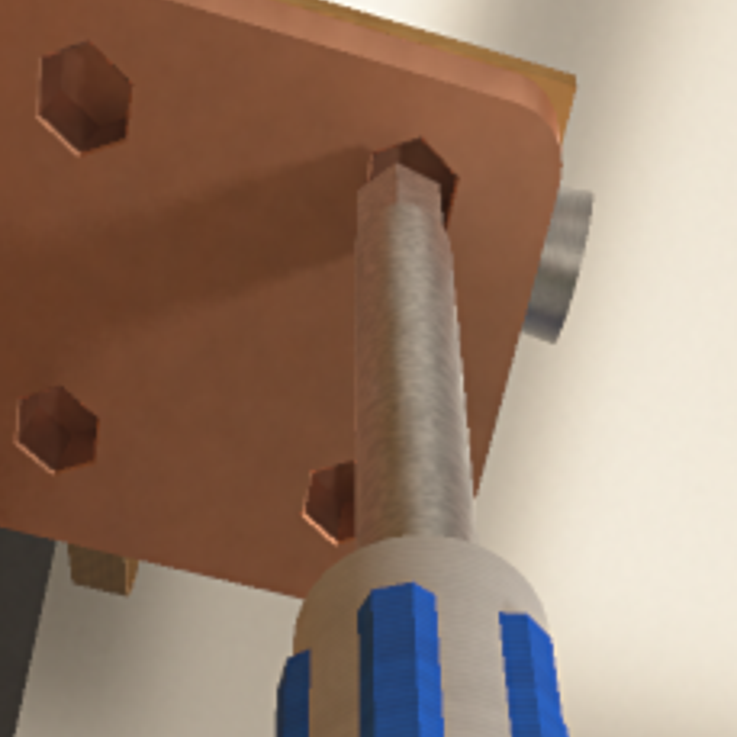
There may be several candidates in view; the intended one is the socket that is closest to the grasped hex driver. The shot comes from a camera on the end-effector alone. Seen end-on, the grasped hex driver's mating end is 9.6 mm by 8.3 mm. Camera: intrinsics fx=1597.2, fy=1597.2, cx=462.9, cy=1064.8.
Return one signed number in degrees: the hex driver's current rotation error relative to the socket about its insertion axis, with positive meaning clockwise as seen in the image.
-17.7
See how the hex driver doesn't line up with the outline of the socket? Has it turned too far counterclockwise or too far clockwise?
counterclockwise
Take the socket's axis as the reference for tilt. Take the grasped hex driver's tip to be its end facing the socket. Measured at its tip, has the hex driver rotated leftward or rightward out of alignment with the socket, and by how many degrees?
Leftward, 3.6°
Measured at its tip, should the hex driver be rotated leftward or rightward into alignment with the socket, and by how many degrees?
Rightward, 3.6°
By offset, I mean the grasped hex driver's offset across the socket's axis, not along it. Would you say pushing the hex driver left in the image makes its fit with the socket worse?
Yes
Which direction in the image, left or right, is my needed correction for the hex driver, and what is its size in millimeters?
Right, 0.8 mm
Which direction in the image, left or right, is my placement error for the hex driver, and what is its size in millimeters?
Left, 0.8 mm
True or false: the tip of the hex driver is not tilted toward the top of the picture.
False
